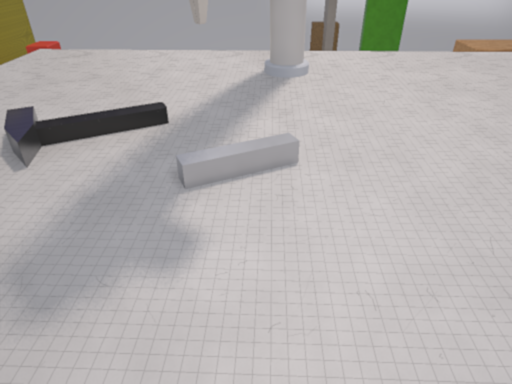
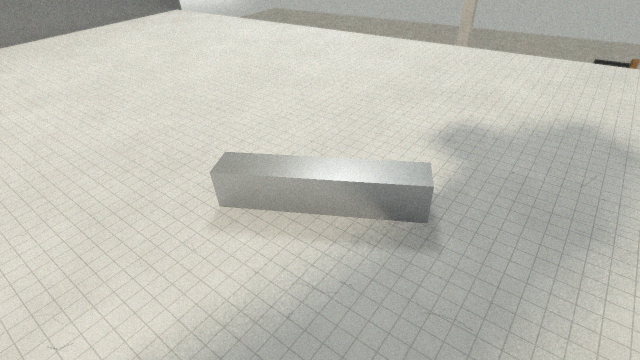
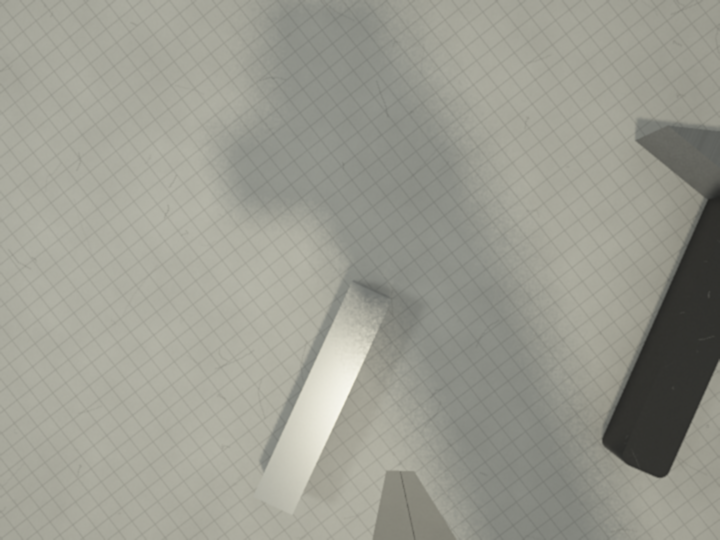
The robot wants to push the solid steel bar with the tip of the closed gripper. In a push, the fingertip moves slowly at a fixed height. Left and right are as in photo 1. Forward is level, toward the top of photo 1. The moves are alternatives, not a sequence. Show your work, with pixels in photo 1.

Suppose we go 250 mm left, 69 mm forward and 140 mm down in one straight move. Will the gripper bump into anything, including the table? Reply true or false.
Path of the gripper's tip: [200, 23] to [22, 133]
Height above the table: 148 mm to 7 mm
After 257 mm, a finger hits the hammer at [33, 118].
Answer: true

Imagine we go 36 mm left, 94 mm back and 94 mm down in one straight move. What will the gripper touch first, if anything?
Path of the gripper's tip: [200, 23] to [153, 161]
Height above the table: 148 mm to 54 mm
Nothing is in the way.
Answer: Nothing

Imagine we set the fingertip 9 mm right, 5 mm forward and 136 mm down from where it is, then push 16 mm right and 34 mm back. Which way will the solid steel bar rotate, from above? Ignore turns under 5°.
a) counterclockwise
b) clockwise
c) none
Center of mass: [240, 159]
Path: [219, 152] to [231, 167]
Looking along the push, its line passes 14 mm right of the center of mass.
Pushing on the right turns it counterclockwise.
Answer: a
